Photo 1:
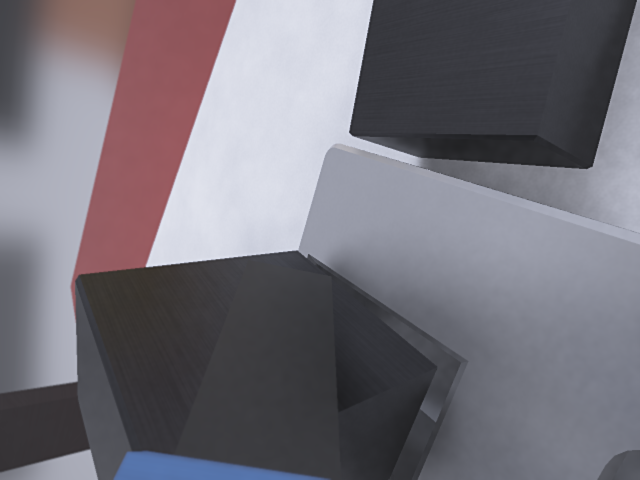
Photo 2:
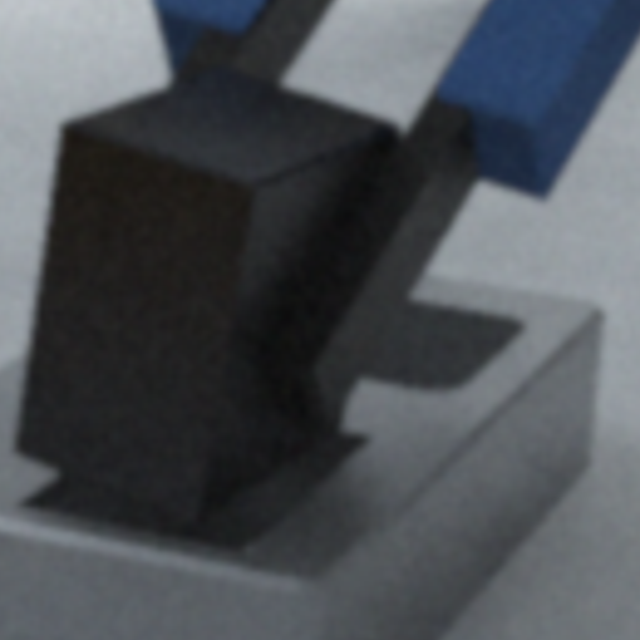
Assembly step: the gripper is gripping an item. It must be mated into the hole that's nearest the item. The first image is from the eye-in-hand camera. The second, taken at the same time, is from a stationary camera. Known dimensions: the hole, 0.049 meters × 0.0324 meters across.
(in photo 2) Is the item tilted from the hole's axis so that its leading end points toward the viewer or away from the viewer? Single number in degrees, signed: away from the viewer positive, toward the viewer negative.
3
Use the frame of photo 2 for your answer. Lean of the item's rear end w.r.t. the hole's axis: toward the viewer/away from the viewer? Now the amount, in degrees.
toward, 3°
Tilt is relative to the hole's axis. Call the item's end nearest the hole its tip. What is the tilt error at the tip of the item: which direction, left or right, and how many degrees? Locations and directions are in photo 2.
Left, 7°
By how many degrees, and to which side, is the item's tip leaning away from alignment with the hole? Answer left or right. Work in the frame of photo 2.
7 degrees, left
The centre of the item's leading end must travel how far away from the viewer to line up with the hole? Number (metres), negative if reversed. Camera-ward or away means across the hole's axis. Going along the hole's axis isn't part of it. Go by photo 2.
-0.0005
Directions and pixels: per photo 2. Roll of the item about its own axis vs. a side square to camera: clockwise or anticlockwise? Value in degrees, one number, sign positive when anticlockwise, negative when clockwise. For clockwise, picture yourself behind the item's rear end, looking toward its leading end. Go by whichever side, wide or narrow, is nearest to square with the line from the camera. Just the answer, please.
-25
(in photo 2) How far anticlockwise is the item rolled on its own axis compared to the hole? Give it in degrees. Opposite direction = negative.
-5
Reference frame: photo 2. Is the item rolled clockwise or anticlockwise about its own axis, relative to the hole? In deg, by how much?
clockwise, 5°
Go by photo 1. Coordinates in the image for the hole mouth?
[349, 362]
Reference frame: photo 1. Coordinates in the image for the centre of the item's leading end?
[341, 351]
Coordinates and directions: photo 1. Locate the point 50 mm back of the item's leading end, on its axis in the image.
[113, 427]
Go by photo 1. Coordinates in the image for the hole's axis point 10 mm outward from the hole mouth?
[319, 368]
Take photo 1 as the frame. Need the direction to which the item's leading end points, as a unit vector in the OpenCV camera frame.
[0.78, -0.08, 0.62]
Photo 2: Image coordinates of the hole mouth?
[203, 469]
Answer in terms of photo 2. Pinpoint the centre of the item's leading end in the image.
[182, 445]
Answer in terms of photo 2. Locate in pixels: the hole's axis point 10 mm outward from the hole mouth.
[205, 408]
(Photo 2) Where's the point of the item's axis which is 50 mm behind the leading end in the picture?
[237, 132]
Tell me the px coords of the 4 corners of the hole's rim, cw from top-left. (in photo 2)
[33, 503], [173, 403], [358, 438], [236, 545]
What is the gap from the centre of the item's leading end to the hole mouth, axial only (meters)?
0.0036 m
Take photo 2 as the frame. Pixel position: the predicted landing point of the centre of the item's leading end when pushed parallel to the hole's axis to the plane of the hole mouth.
[182, 467]
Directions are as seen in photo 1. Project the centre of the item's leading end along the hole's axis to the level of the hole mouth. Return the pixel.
[351, 349]
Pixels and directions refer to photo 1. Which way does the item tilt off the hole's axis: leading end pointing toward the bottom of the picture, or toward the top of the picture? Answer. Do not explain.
up
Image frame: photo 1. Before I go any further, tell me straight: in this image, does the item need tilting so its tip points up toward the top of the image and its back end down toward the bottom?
No
